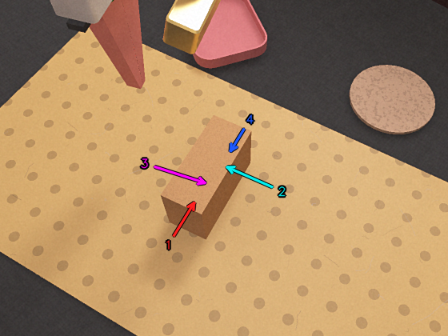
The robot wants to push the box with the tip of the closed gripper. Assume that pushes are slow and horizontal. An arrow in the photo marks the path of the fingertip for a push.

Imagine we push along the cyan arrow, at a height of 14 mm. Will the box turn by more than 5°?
Yes.
